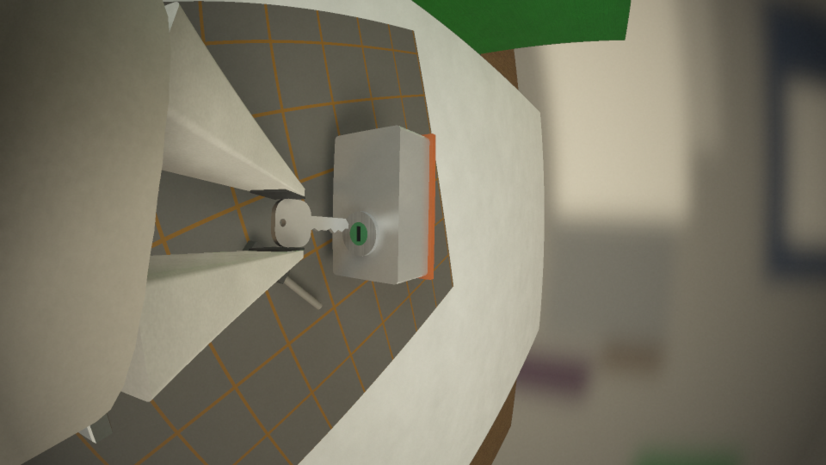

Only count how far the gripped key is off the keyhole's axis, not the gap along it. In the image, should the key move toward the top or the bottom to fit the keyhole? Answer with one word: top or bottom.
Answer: bottom
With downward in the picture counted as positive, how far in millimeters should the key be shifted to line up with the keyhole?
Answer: +5 mm
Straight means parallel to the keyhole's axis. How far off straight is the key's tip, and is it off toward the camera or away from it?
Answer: 3°, away from the camera
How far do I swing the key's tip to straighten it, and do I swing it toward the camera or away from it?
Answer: 3°, toward the camera
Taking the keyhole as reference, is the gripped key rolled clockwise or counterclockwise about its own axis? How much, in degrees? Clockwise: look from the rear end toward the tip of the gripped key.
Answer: Counterclockwise, 2°
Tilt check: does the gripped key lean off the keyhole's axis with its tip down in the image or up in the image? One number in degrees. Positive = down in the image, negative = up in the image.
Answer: 3
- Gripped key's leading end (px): (347, 226)
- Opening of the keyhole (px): (358, 233)
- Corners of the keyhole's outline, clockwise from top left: (356, 226), (360, 226), (360, 241), (356, 241)
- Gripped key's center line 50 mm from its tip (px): (282, 222)
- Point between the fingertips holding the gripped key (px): (288, 223)
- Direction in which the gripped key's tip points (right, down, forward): [0.48, 0.02, 0.87]
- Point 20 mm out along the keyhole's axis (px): (336, 235)
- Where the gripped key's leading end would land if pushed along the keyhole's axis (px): (358, 226)
